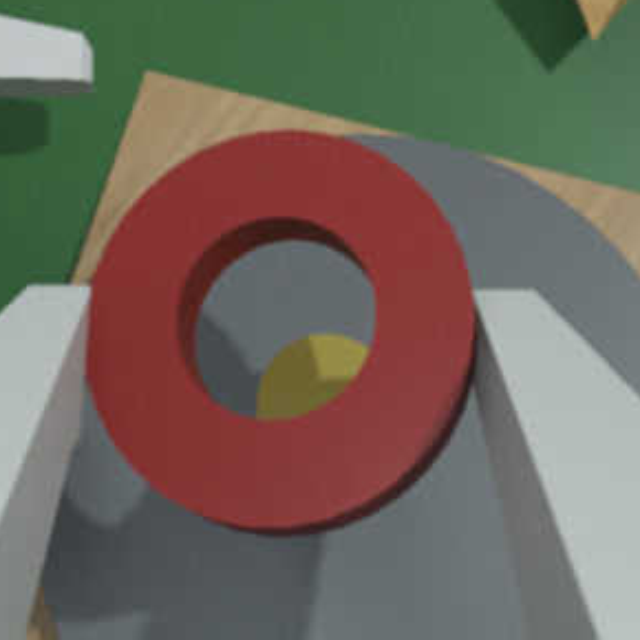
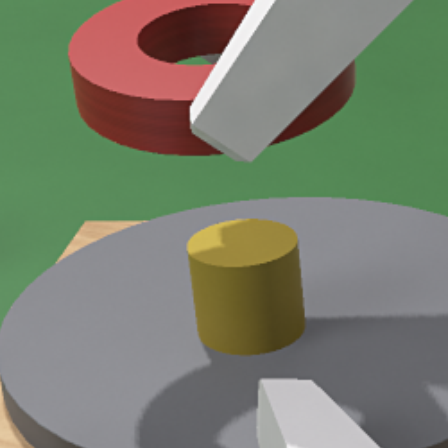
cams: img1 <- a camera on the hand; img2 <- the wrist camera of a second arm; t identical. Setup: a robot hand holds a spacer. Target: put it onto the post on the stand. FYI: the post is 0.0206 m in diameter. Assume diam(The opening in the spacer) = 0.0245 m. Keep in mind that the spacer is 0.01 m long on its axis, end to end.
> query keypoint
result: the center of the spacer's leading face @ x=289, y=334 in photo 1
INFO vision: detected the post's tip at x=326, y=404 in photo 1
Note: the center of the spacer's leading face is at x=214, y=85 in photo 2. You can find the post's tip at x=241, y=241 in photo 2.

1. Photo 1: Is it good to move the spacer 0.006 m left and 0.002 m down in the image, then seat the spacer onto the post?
Not yet. That move goes the wrong way. Tilt the spacer's rear end 10° right, pivoting on its leading end. Shift the spacer 0.006 m right and 0.002 m down in the image. Then guide it straight on.
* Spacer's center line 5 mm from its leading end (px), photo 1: x=282, y=324
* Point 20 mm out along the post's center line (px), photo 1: x=331, y=373
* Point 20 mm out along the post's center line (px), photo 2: x=230, y=141
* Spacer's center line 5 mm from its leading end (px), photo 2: x=211, y=58
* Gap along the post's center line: 0.033 m
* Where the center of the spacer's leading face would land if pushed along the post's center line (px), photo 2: x=233, y=256
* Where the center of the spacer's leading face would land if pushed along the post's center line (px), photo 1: x=287, y=389
